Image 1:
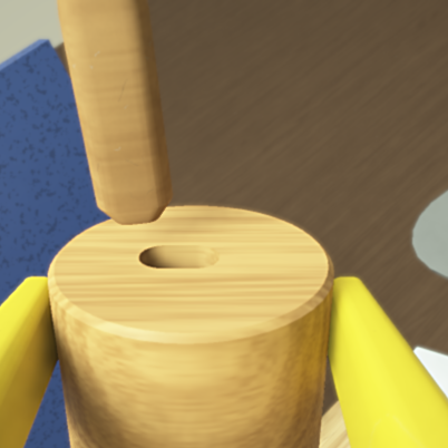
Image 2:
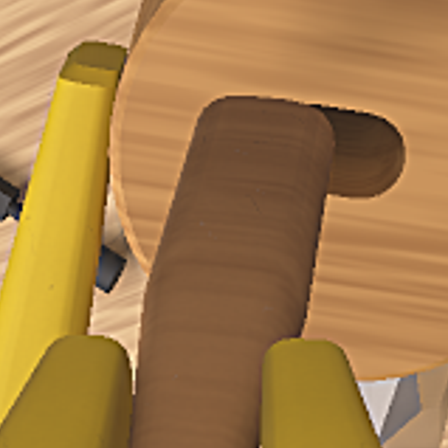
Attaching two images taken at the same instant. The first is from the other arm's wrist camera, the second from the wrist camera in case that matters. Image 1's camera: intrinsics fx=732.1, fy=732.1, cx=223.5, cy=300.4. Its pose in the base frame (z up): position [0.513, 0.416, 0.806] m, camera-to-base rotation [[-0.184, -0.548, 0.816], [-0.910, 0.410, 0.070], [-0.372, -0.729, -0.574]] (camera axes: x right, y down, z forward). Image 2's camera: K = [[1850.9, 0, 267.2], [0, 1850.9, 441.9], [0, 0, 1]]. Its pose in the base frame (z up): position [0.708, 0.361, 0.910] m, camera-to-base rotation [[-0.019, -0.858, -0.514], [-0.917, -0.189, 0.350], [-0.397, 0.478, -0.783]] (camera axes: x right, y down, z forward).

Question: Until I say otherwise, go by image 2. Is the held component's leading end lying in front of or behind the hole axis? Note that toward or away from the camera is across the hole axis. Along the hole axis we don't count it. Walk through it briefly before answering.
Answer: Image 2: leading end at (268, 120), hole at (334, 152)
Image 1: leading end at (138, 216), hole at (179, 256)
Let g be the gap along the axis, d the offset away from image 2's camera, and s the offset to the right in image 2
s ≈ -6.9 mm
In image 2 it looks -3.7 mm out along the axis: 0.32 g + 0.95 d + 0.05 s = -3.7
In image 1 it looks 7.8 mm out along the axis: 0.89 g - 0.45 d + 0.06 s = 7.8
Solving: g = 6.4 mm, d = -5.7 mm
Answer: in front
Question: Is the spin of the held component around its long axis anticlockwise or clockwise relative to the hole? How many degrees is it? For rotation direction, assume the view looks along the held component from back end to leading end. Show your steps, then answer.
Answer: Across its leading end, its midline runs from (228, 116) to (309, 125)
Matched to the hole, that would run from (228, 113) to (309, 128)
So it's rolled about 6° anticlockwise
Answer: anticlockwise, 6°
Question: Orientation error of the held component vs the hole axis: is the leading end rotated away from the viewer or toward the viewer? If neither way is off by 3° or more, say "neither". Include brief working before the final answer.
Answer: Leading end at (268, 120)
50 mm back along its center line: (206, 384)
If it were straight, that would be at (262, 315)
The difference has a component of 71.0 px away from the viewer
At about 11.28 px/mm, that's 71.0 / 11.28 = 6.3 mm
Its back end leans asin(6.3 / 50) = 7° that way, so its leading end points toward the viewer
Answer: toward
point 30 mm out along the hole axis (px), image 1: (173, 97)
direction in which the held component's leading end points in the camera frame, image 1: [0.07, 0.78, 0.62]
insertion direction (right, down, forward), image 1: [0.00, 0.86, 0.51]
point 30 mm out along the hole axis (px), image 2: (341, 256)
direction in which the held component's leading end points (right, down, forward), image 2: [0.10, -0.57, 0.81]
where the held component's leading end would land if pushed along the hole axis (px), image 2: (269, 102)
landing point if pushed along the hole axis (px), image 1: (140, 246)
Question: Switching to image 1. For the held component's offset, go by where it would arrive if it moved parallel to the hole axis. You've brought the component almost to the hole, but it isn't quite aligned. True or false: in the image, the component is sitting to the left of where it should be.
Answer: True
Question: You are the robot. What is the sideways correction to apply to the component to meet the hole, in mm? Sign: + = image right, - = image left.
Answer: +7.4 mm
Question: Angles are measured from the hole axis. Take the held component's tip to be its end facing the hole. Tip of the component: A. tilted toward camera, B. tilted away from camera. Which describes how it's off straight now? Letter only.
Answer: B
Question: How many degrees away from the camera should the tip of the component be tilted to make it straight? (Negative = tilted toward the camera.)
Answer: -8°
